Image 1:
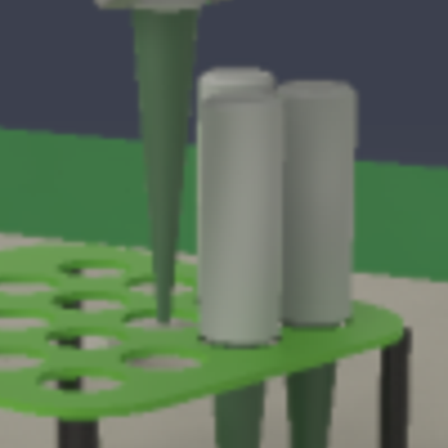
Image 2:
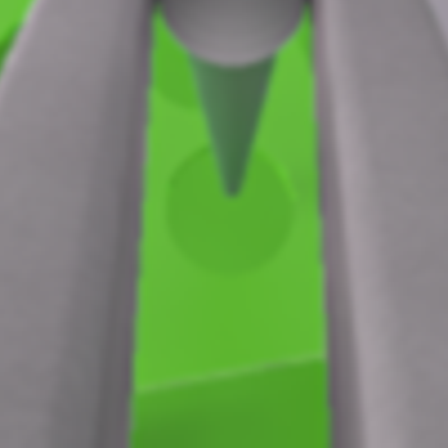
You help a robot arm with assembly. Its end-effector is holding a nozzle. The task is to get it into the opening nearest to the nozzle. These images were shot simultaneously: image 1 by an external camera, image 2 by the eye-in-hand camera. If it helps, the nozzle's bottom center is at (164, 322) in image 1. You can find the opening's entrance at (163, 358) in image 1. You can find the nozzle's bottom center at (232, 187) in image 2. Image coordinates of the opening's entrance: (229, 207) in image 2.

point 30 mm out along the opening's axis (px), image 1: (164, 163)
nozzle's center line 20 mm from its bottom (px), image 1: (164, 193)
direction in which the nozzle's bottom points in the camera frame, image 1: [-0.01, 0.97, 0.25]
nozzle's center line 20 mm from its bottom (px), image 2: (232, 116)
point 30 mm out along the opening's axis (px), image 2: (229, 100)
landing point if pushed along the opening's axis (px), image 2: (232, 205)
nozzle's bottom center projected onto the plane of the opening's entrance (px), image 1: (163, 357)
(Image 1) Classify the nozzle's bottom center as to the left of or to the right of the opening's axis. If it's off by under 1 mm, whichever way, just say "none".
none
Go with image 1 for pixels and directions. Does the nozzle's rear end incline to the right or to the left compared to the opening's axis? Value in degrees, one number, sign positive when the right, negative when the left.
-0.1
